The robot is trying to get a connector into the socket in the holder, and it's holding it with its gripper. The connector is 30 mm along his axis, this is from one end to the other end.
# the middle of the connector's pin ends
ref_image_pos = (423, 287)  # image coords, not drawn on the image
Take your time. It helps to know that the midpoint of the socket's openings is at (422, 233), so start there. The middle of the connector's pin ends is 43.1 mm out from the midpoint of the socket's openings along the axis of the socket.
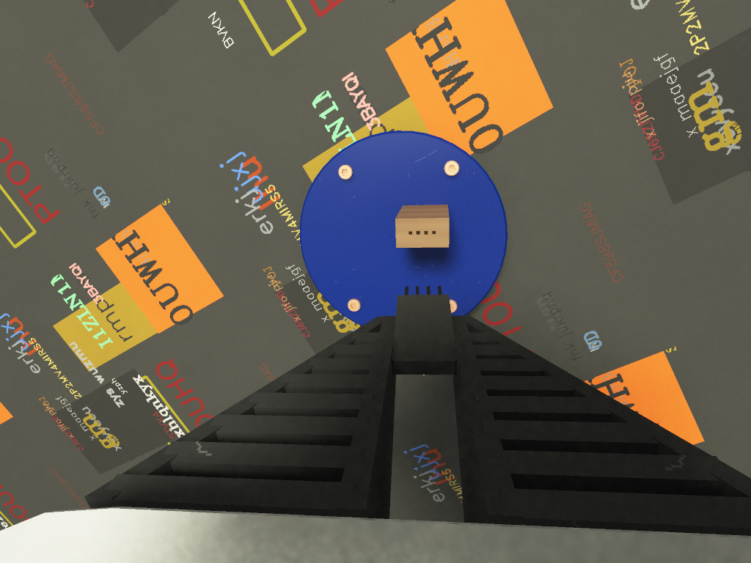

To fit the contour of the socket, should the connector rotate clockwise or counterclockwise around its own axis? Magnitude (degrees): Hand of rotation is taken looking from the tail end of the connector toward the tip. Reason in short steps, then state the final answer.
Across its tip, its midline runs from (405, 287) to (441, 287)
Matched to the socket, that would run from (405, 287) to (441, 287)
So it's rolled about 0°
So: 0 degrees

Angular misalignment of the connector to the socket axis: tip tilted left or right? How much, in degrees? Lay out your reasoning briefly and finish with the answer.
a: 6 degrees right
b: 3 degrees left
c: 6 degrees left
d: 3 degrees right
Tip at (423, 287)
20 mm back along its center line: (423, 336)
If it were straight, that would be at (418, 321)
The difference has a component of 5.3 px right
At about 5.23 px/mm, that's 5.3 / 5.23 = 1.0 mm
Its tail end leans asin(1.0 / 20) = 3° that way, so its tip points left
So: b

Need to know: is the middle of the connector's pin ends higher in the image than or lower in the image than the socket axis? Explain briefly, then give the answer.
Tip at (423, 287), socket at (422, 233)
Gap along the axis ≈ 43.1 mm
Pushed straight in, it lands at (428, 244)
Its miss has a component of 11.7 px down in the image
Scale that way ≈ 2.99 px/mm
Offset = 11.7 / 2.99 = 3.9 mm
So: Lower

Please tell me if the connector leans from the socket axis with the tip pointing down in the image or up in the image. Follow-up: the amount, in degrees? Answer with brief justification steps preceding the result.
Tip at (423, 287)
20 mm back along its center line: (423, 336)
If it were straight, that would be at (418, 321)
The difference has a component of 15.1 px down in the image
At about 4.75 px/mm, that's 15.1 / 4.75 = 3.2 mm
Its tail end leans asin(3.2 / 20) = 9° that way, so its tip points up in the image
So: 9 degrees up

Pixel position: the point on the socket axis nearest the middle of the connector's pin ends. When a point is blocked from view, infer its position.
(414, 271)
